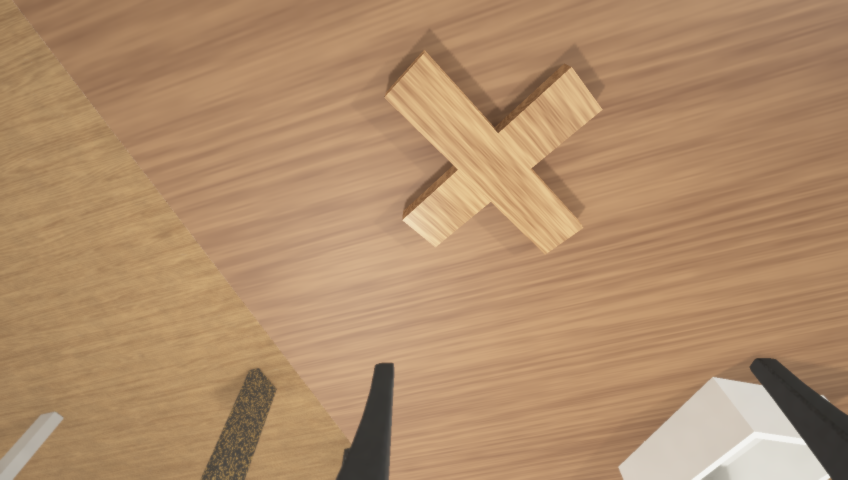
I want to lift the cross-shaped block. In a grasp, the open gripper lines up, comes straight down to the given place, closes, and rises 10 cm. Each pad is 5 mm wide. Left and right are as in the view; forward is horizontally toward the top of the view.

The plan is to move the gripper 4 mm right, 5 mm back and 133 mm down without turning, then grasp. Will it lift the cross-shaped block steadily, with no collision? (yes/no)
no

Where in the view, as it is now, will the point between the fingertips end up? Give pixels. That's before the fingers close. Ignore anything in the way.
(496, 173)

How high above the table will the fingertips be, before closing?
18 mm

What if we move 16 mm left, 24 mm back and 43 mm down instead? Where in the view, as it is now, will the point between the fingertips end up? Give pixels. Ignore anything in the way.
(479, 313)

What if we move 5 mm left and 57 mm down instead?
(510, 241)
